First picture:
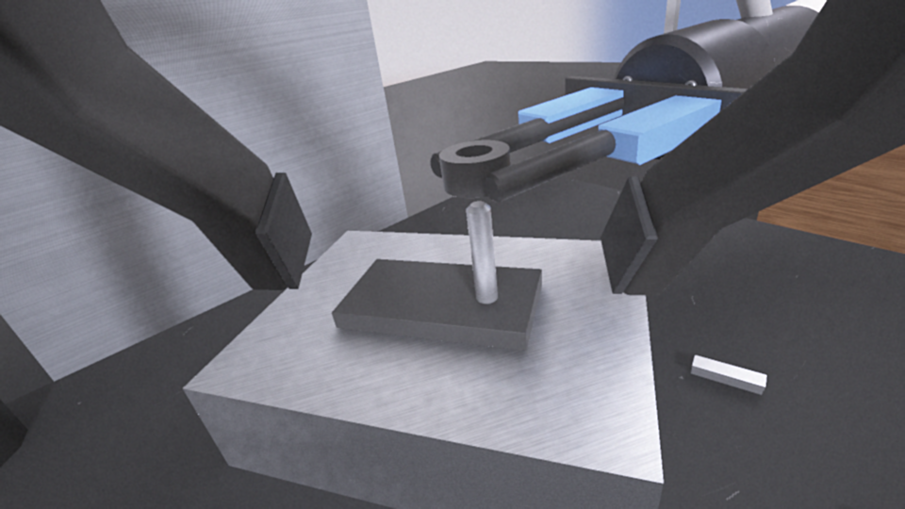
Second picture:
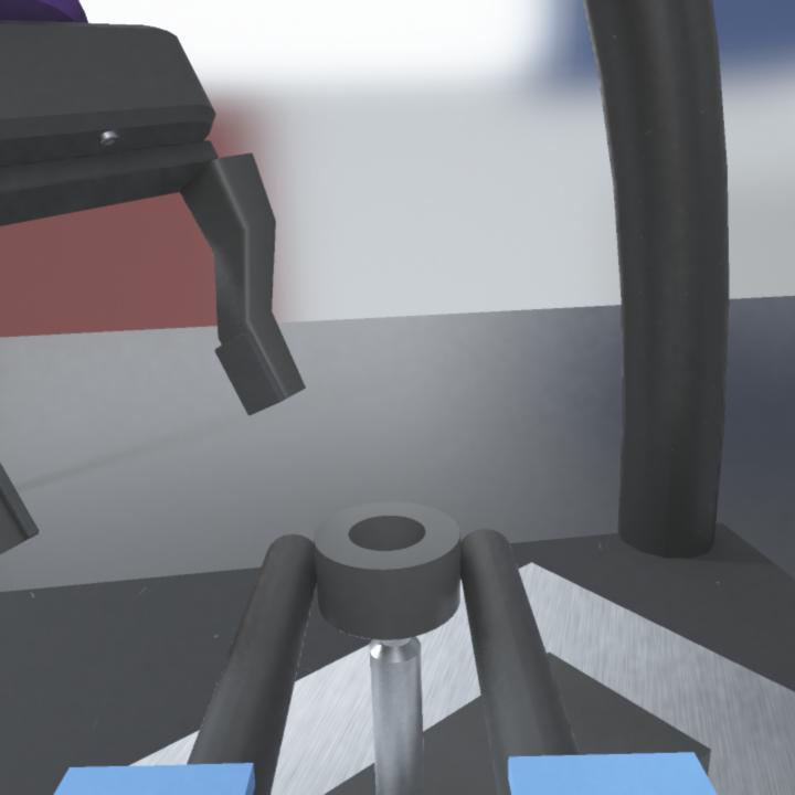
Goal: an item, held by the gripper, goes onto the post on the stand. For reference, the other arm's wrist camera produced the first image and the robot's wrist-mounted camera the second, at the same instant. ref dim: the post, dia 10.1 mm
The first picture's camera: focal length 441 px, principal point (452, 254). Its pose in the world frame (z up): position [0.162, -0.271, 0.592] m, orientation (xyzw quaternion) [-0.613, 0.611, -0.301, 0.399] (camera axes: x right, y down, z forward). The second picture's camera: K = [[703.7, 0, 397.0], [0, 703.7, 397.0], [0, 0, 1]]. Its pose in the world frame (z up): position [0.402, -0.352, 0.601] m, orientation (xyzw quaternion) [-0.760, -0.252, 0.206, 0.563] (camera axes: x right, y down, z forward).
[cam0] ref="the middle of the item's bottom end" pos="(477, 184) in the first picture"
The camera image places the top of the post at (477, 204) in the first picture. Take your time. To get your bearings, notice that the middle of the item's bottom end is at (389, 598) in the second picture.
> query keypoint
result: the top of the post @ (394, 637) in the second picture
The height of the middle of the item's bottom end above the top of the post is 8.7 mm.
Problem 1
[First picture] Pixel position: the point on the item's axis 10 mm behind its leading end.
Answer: (474, 160)
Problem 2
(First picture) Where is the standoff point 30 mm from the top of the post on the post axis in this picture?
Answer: (470, 131)
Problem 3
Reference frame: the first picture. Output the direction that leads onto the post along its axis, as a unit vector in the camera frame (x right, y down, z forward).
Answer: [0.12, 0.86, 0.50]
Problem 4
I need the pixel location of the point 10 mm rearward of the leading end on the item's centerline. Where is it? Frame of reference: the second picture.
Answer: (387, 550)
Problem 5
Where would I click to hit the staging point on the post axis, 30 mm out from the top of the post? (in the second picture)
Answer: (389, 494)
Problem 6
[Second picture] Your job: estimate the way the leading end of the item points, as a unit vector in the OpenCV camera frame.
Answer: [0.03, 0.96, 0.27]
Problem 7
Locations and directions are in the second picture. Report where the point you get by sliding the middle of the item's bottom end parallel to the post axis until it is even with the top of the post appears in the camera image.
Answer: (390, 638)
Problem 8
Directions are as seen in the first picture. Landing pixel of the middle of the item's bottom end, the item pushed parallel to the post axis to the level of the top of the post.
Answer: (479, 204)
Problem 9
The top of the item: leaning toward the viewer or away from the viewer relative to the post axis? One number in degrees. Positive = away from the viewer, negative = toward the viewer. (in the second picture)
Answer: 0
